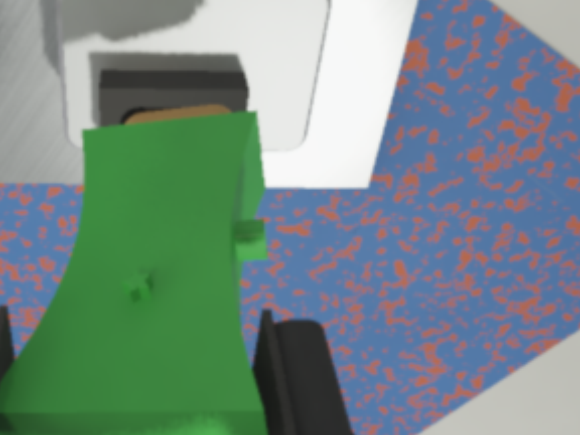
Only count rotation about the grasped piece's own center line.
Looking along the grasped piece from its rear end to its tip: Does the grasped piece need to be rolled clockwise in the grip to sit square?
Yes
